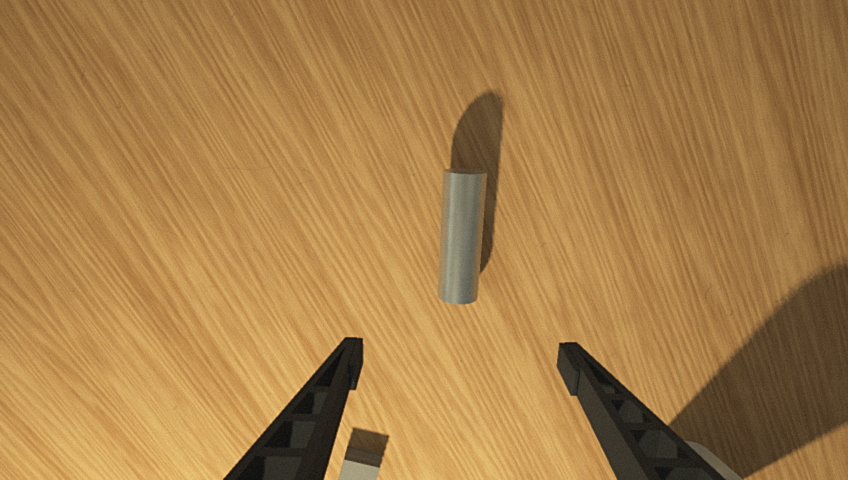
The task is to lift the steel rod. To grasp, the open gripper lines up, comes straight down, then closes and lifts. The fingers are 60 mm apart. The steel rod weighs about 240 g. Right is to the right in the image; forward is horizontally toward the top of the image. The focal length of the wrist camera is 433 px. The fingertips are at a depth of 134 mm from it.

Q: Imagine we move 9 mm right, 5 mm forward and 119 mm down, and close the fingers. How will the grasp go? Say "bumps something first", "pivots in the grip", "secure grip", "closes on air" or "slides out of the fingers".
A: secure grip

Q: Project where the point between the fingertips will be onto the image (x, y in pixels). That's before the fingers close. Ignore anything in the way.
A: (462, 233)
